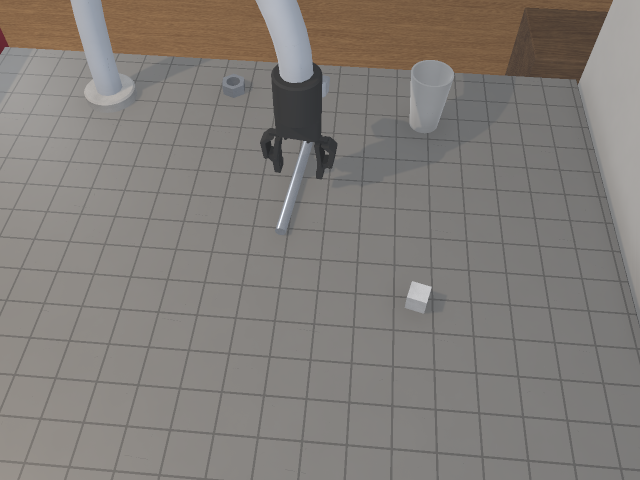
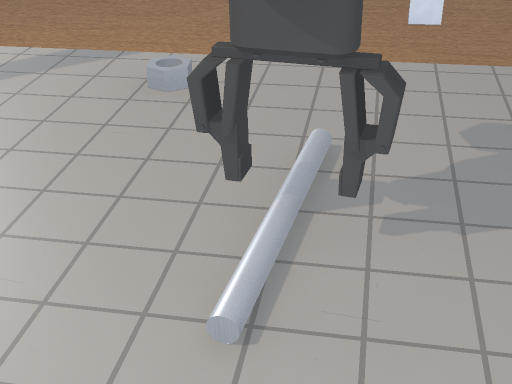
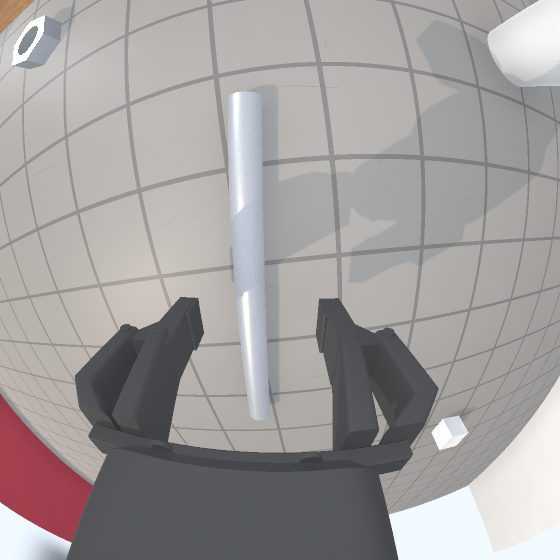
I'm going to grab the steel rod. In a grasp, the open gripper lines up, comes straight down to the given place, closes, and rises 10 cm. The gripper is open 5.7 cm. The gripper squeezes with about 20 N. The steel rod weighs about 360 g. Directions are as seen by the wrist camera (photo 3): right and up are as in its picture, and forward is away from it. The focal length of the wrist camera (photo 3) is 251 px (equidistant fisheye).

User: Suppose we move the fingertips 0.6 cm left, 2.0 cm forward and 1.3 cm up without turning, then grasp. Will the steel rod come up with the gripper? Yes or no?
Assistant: Yes

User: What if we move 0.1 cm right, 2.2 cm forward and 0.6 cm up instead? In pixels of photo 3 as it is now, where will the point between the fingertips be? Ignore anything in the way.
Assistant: [262, 301]

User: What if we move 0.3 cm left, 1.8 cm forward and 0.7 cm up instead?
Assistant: [255, 299]

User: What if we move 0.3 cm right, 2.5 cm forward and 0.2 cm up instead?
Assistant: [266, 307]

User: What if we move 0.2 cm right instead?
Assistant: [263, 317]
